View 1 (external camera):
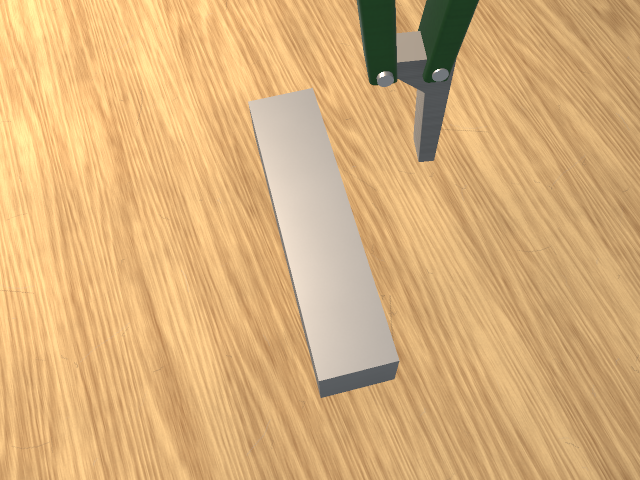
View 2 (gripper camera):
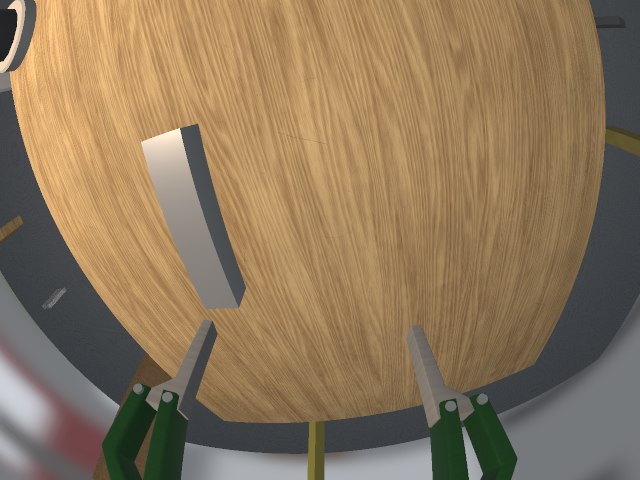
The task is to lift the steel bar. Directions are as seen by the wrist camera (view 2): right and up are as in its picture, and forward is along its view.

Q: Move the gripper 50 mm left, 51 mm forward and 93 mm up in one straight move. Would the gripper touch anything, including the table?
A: Yes

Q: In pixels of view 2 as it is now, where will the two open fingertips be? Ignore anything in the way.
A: [181, 173] and [310, 168]

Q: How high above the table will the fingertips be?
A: 3 mm
